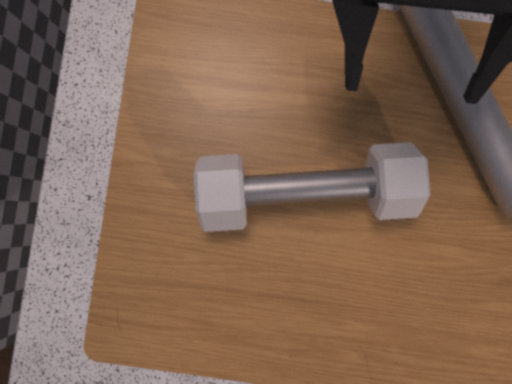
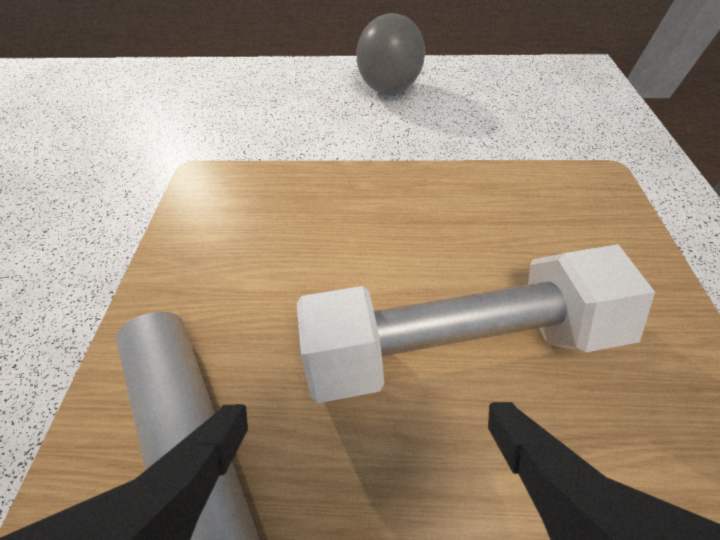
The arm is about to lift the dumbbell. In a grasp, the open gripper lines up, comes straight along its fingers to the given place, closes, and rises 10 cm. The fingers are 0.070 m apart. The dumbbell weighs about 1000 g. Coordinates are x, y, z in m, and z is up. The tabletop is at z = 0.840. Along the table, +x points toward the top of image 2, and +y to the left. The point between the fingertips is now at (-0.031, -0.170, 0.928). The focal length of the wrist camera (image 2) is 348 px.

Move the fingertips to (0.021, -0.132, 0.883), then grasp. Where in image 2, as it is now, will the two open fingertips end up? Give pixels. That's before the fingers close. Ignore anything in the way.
(218, 324) and (361, 322)

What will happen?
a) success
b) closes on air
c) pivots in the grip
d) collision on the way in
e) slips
d
